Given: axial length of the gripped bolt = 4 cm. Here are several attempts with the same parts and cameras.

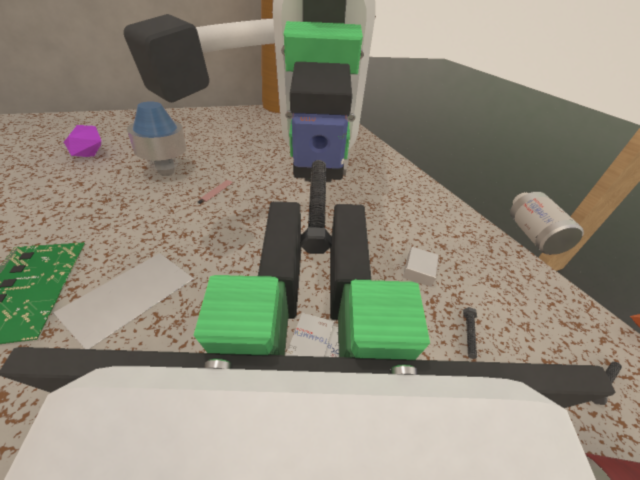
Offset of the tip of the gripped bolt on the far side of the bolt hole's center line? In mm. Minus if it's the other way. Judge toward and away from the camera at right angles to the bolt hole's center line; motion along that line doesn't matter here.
0.0

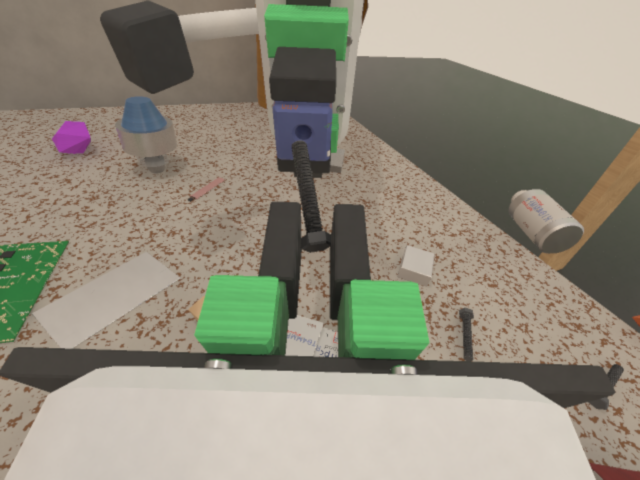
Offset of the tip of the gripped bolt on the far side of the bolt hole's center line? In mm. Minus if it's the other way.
-3.5

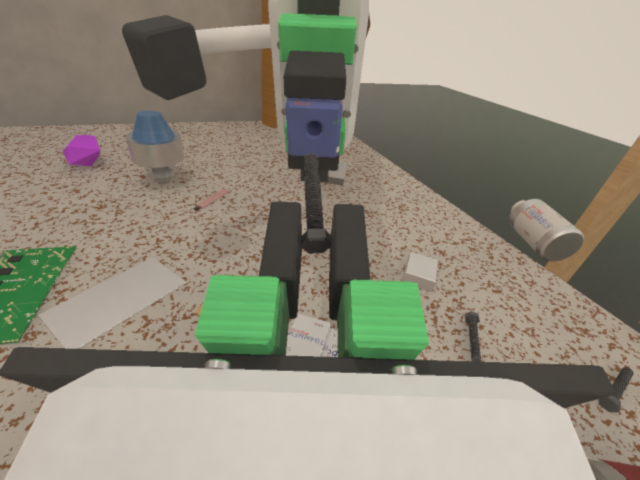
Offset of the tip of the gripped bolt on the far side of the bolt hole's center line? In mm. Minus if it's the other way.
+2.6

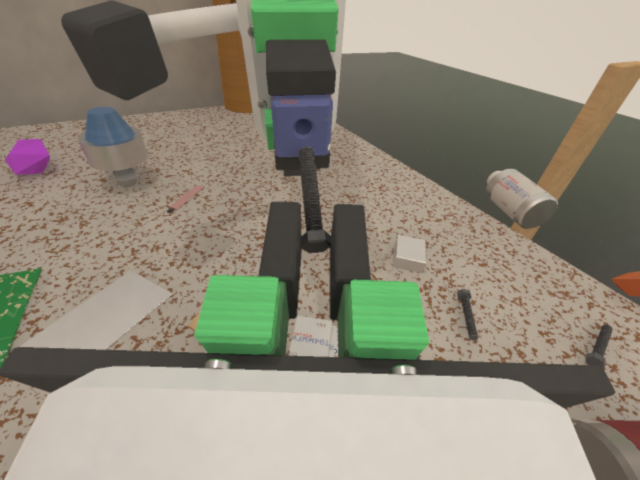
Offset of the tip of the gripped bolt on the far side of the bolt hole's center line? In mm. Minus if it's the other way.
+3.8

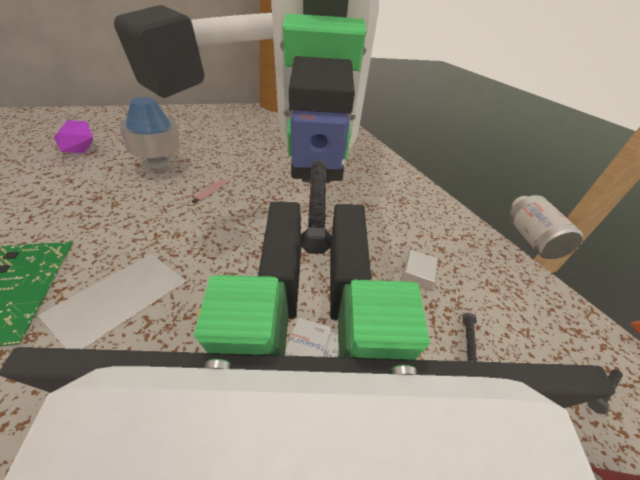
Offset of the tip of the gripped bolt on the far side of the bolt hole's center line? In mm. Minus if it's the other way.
+4.1

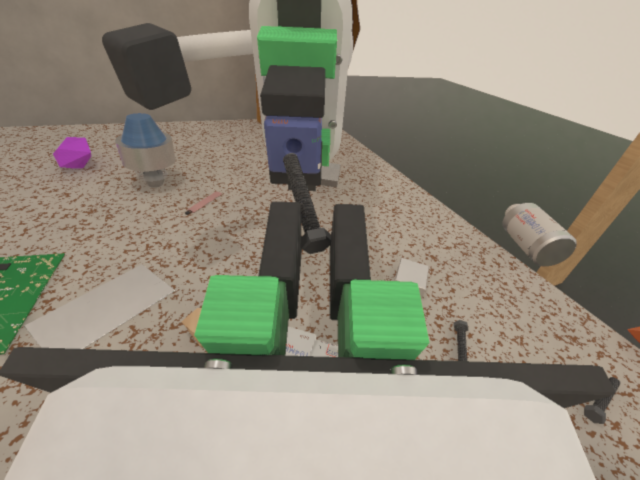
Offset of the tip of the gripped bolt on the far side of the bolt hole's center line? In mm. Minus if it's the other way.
-2.4
